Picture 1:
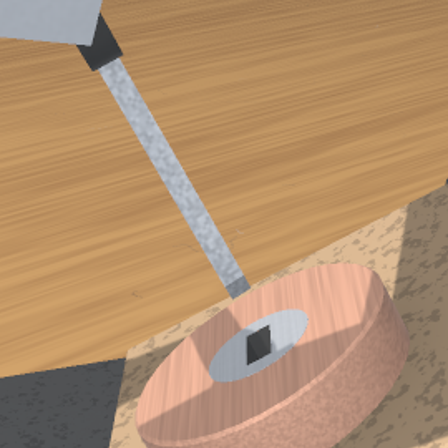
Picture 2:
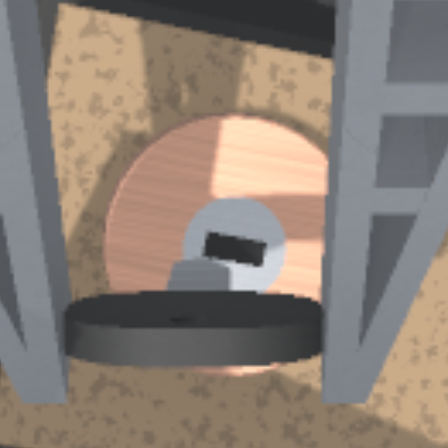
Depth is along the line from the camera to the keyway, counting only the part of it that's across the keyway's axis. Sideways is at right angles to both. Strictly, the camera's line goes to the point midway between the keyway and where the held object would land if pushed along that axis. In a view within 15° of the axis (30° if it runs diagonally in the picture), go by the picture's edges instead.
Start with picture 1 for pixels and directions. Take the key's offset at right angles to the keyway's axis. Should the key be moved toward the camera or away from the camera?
away from the camera
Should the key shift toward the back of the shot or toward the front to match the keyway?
Toward the back
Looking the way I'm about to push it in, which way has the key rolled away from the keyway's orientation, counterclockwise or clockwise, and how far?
Counterclockwise, 11°.
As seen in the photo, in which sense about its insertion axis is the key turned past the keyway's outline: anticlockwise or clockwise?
anticlockwise
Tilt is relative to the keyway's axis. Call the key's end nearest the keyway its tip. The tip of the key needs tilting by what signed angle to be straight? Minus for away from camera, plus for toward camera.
+6°
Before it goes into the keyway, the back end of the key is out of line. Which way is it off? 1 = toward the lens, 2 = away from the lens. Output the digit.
1
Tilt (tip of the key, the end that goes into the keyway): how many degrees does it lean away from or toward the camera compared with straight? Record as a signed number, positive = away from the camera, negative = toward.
6°
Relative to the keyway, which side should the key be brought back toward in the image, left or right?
Left
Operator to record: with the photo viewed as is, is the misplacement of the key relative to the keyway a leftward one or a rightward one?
Rightward
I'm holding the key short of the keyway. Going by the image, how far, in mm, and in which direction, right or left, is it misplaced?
1.1 mm, right
